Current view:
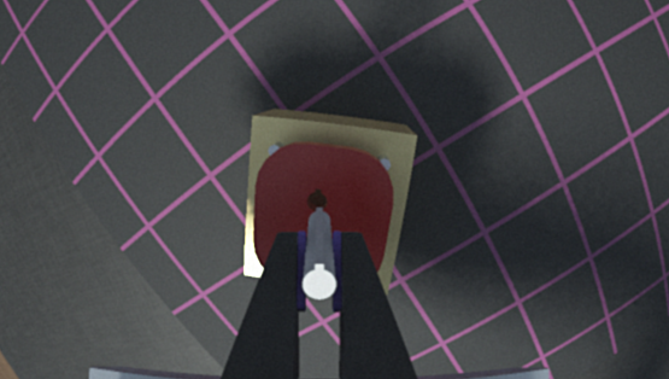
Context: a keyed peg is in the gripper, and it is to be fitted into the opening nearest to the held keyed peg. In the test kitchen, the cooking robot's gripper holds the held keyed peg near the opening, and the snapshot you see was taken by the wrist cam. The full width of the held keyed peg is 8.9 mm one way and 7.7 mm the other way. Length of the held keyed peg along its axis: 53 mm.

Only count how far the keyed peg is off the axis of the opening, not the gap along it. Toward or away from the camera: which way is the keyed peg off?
Away from the camera

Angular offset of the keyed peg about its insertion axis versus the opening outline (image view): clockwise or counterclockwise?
counterclockwise

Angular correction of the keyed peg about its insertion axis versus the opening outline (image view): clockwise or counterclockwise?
clockwise

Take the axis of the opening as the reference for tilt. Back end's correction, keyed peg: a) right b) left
b

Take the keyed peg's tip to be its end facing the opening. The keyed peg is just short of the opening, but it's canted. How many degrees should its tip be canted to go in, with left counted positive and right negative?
-5°

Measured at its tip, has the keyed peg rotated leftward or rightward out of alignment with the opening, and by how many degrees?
Leftward, 5°

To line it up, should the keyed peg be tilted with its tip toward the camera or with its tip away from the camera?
Tilt it 5° with its tip toward the camera.

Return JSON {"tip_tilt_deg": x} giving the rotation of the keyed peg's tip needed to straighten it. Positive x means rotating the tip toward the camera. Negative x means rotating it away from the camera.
{"tip_tilt_deg": 5}

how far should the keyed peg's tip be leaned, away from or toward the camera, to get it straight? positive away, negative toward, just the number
-5°

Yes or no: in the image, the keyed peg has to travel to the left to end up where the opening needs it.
Yes

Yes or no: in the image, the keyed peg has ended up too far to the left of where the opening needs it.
No
